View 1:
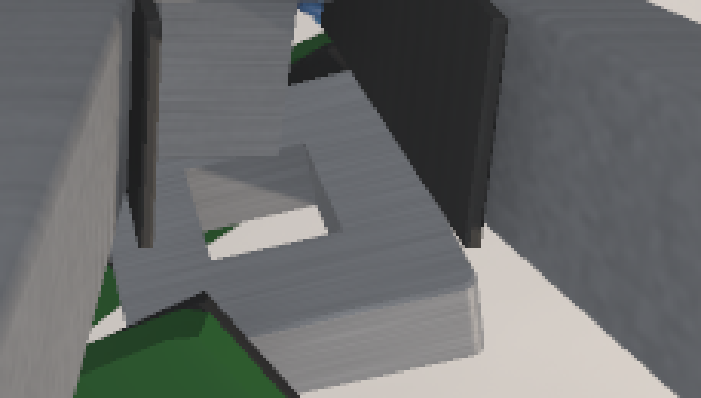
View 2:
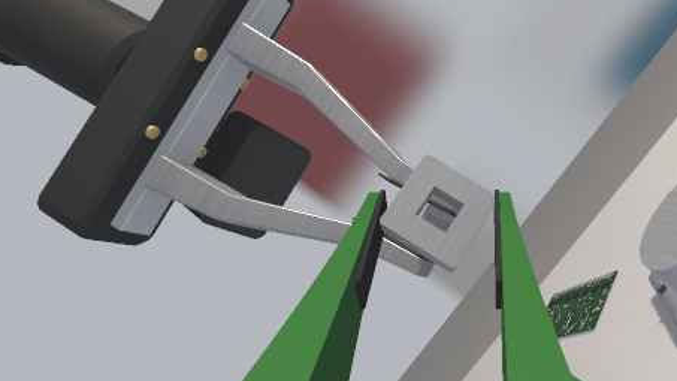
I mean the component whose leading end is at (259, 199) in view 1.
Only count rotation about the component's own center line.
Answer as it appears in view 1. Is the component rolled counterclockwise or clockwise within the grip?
Counterclockwise
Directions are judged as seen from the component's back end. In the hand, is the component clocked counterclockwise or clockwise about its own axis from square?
Clockwise
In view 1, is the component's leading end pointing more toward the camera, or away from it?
Toward
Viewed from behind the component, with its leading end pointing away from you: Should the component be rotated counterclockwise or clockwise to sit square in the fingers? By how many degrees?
30° counterclockwise
